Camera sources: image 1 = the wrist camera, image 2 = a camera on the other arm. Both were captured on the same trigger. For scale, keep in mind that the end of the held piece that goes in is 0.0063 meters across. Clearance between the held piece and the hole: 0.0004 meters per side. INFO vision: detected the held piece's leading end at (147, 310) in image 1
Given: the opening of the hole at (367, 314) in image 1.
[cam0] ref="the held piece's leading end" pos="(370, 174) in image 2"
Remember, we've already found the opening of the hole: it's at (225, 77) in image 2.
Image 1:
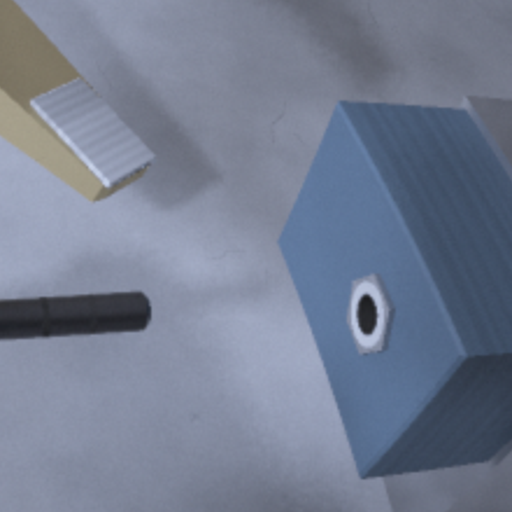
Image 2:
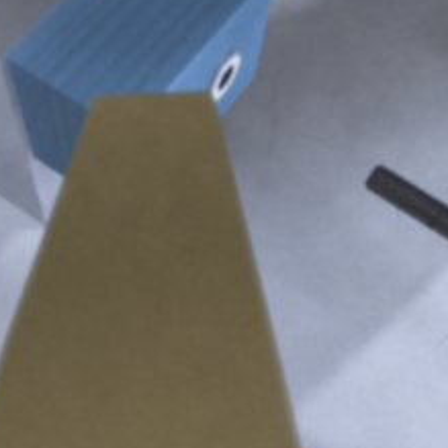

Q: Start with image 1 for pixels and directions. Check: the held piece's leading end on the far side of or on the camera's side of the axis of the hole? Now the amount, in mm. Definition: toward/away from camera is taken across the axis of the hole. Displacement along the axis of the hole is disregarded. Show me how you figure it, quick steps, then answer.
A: Image 1: leading end at (147, 310), hole at (367, 314)
Image 2: leading end at (370, 174), hole at (225, 77)
Let g be the gap along the axis, d the offset away from image 1's camera, and s the offset downward in image 1
s ≈ -2.2 mm
In image 1 it looks 35.1 mm out along the axis: 0.84 g + 0.54 d = 35.1
In image 2 it looks 2.1 mm across the axis (down is positive): 0.95 d - 0.32 s = 2.1
Solving: g = 40.8 mm, d = 1.5 mm
Answer: far side, 1.5 mm
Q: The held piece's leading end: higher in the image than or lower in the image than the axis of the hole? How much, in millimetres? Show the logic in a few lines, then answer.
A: Leading end at (147, 310), hole at (367, 314)
Gap along the axis ≈ 40.6 mm
Pushed straight in, it lands at (362, 302)
Its miss has a component of 12.8 px up in the image
Scale that way ≈ 5.91 px/mm
Offset = 12.8 / 5.91 = 2.2 mm
Answer: higher, 2.2 mm
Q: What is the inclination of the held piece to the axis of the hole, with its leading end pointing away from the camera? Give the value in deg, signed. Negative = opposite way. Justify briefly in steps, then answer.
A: Leading end at (147, 310)
20 mm back along its center line: (24, 318)
If it were straight, that would be at (25, 315)
The difference has a component of 0.7 px away from the camera
At about 1.05 px/mm, that's 0.7 / 1.05 = 0.7 mm
Its rear end leans asin(0.7 / 20) = 2° that way, so its leading end points towards the camera
Answer: -2
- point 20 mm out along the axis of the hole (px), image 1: (267, 319)
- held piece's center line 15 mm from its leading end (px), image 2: (428, 210)
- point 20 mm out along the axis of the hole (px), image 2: (297, 120)
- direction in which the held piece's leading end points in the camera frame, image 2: [-0.81, -0.56, 0.17]
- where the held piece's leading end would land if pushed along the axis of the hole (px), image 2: (219, 85)
